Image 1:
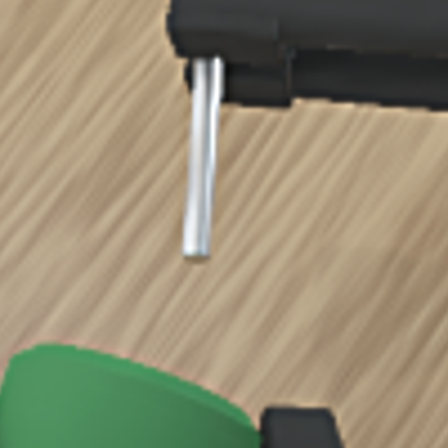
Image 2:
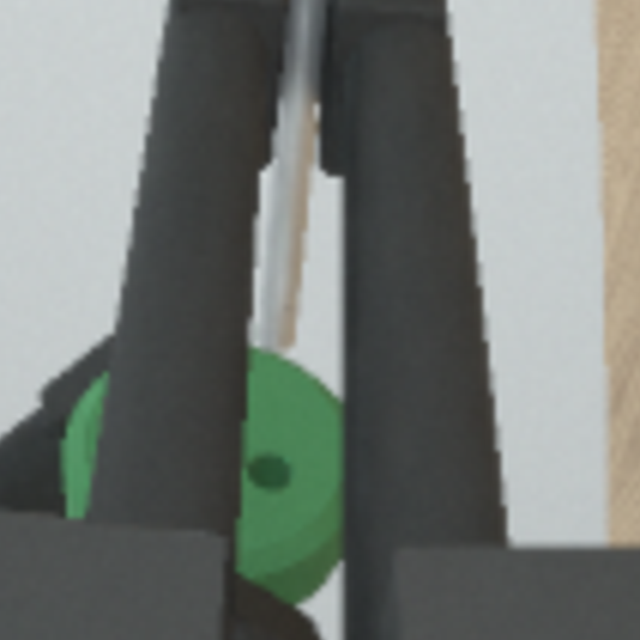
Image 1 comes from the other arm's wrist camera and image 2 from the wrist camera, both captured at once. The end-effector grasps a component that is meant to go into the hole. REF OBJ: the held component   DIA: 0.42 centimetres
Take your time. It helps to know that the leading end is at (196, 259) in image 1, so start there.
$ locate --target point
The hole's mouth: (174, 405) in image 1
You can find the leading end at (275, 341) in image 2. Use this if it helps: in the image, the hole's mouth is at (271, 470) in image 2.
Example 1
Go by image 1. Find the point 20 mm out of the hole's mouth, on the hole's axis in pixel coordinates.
(217, 276)

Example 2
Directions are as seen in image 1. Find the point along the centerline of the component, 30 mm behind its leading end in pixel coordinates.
(208, 77)

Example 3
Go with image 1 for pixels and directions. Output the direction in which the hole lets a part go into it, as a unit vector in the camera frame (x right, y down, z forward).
[-0.33, 0.88, -0.33]

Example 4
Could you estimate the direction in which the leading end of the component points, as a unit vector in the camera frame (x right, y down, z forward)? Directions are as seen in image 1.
[-0.10, 0.91, -0.40]

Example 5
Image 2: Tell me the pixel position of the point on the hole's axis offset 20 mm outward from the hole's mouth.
(285, 374)

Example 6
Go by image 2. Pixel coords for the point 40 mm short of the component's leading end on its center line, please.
(304, 22)

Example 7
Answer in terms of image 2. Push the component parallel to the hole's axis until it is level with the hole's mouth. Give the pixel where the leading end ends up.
(261, 446)

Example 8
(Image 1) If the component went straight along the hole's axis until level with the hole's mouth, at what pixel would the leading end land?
(149, 397)

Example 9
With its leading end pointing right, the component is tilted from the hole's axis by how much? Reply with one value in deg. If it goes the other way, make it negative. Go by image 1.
+14

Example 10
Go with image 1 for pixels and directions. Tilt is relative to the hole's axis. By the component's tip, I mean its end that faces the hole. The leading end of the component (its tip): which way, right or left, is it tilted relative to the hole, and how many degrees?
Right, 14°
